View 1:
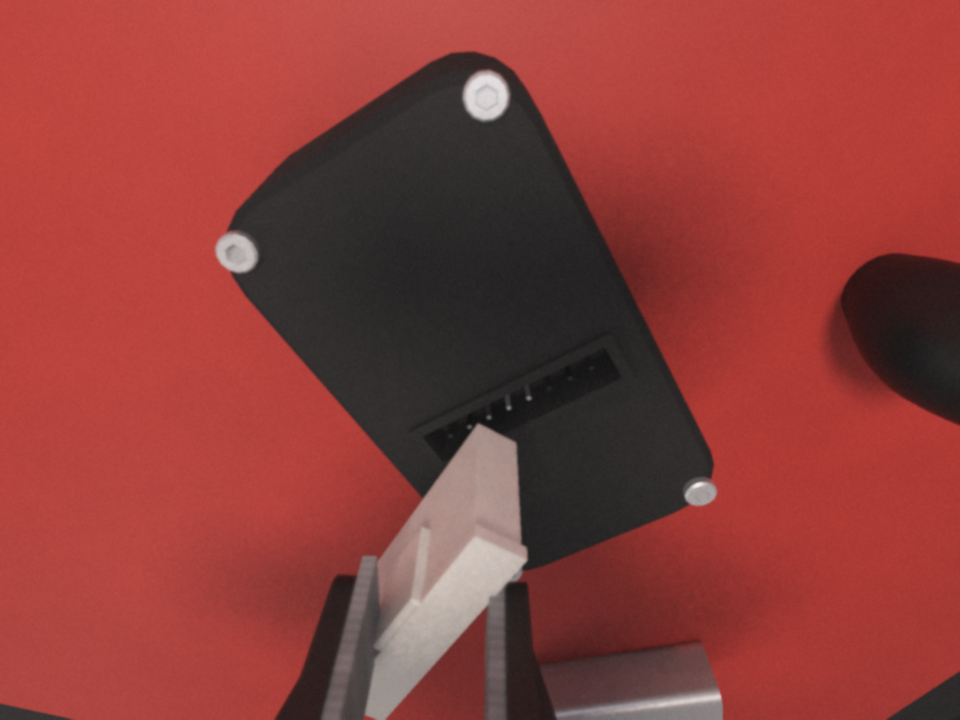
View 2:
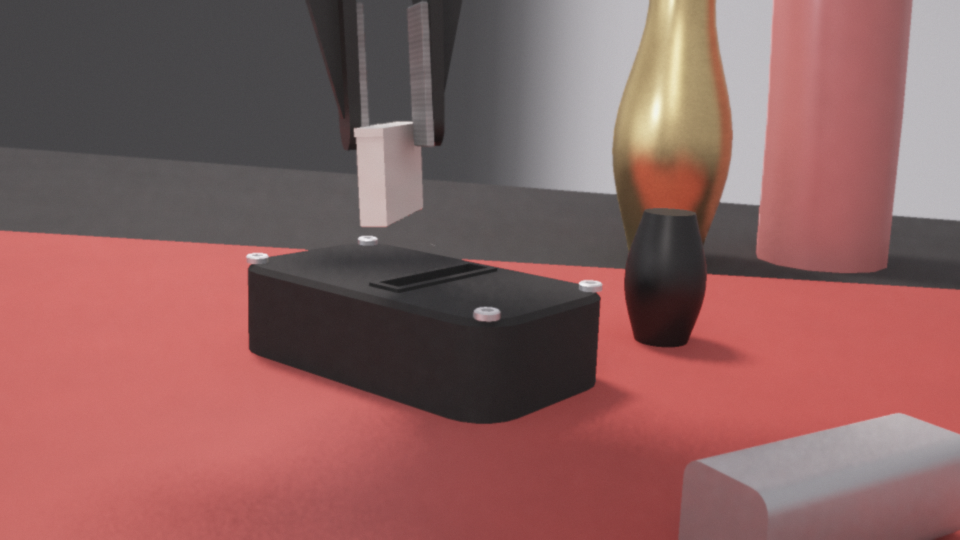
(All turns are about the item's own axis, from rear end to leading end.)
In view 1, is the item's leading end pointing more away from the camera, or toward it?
Away
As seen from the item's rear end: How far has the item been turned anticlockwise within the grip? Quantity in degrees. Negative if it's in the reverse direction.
-29
